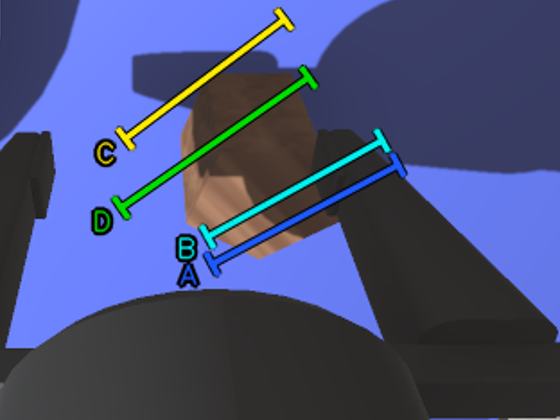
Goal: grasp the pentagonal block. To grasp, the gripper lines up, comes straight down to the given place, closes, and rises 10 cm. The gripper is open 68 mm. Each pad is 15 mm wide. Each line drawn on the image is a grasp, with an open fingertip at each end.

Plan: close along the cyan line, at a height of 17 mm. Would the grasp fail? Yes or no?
No
